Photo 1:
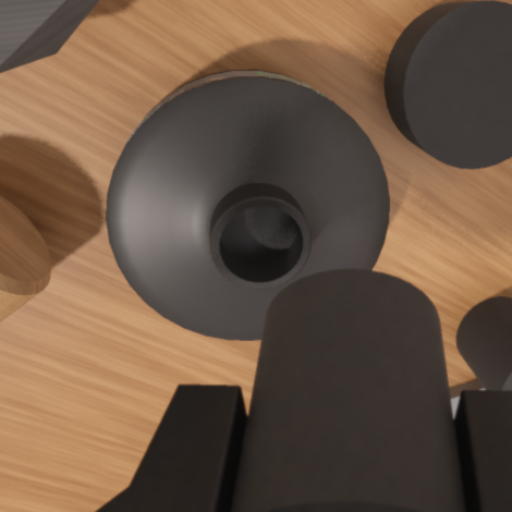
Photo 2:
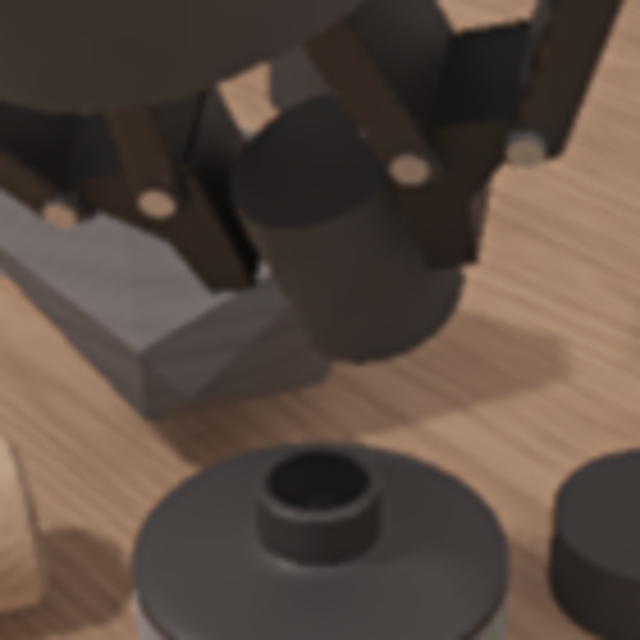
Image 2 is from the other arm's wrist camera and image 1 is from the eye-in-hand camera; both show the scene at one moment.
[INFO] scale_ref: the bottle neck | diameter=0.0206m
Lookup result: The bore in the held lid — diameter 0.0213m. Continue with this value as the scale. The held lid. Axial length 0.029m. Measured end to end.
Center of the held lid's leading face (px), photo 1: [352, 328]
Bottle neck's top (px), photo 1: [262, 245]
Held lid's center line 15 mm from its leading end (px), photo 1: [350, 423]
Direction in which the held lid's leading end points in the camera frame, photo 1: [0.01, -0.64, 0.77]
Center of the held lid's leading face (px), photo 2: [382, 298]
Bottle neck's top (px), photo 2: [317, 480]
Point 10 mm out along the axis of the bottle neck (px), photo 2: [316, 430]
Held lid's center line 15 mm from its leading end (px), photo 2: [350, 230]
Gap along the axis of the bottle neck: 35 mm
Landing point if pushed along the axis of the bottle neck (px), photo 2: [381, 487]
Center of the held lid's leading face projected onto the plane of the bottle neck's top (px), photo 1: [312, 237]
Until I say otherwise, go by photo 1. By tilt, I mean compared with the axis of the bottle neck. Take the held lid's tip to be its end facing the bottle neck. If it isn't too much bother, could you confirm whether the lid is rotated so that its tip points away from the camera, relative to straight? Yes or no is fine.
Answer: No
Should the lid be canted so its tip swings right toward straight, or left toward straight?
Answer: Left
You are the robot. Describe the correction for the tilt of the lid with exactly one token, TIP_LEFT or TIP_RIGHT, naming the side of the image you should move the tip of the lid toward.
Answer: TIP_LEFT
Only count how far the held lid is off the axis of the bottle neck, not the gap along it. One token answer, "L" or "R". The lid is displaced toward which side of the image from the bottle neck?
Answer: R
